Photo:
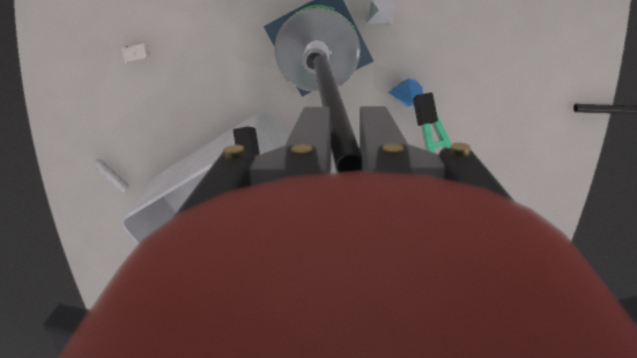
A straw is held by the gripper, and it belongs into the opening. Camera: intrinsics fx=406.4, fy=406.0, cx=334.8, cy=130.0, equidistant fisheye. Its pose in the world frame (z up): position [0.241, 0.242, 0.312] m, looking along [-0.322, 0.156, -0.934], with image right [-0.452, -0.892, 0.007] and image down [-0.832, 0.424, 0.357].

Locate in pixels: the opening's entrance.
(315, 61)
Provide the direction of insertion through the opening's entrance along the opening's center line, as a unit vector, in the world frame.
[0.00, 0.00, -1.00]
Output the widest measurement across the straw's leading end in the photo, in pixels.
15 px
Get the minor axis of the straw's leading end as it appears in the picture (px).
14 px
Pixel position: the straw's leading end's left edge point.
(313, 62)
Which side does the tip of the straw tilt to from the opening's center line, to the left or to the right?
left
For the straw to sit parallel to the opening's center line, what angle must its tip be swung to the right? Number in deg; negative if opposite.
5
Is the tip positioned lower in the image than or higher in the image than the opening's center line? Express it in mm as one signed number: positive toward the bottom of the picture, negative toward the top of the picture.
-1
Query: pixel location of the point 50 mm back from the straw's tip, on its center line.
(328, 89)
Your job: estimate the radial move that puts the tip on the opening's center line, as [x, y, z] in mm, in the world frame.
[0.3, 3.8, 0.0]
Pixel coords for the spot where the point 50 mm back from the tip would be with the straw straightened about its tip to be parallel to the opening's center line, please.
(317, 84)
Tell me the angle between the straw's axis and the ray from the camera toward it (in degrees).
14°
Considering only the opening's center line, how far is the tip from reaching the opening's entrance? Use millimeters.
Can't tell exactly from nearly end-on: probably 4 to 29 mm. A side view would settle it.
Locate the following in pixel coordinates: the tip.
(320, 62)
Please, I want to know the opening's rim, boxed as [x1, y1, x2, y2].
[306, 52, 324, 69]
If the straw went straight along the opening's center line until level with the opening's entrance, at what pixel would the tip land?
(321, 58)
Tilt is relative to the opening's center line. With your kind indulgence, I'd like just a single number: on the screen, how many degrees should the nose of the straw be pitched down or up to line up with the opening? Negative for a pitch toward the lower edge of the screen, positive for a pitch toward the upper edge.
-3°
